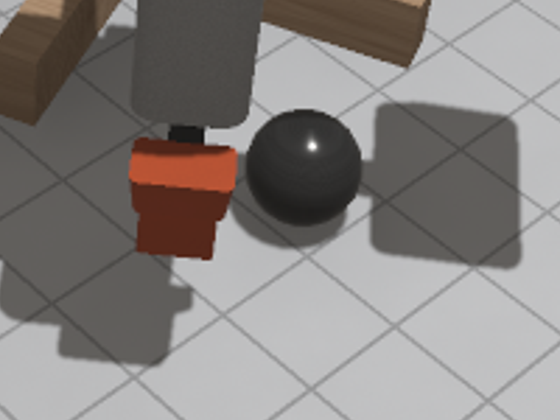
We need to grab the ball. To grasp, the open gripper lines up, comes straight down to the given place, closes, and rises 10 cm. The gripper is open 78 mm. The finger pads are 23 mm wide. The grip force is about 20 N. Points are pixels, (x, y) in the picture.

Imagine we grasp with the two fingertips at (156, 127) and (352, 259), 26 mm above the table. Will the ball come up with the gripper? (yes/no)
no
